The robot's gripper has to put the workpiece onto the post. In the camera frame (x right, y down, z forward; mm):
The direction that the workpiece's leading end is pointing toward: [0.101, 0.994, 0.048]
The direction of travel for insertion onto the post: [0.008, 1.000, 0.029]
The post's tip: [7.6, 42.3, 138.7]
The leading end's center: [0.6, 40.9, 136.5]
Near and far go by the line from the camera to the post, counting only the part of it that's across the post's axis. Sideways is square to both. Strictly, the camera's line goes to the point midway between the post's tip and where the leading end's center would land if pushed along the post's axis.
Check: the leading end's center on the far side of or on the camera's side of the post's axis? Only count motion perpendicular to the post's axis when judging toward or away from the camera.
Camera's side
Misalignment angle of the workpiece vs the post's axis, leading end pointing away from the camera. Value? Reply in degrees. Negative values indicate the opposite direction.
1
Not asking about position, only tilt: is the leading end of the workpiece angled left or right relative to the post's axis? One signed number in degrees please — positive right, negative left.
5
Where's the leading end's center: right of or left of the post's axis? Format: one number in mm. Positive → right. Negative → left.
-7
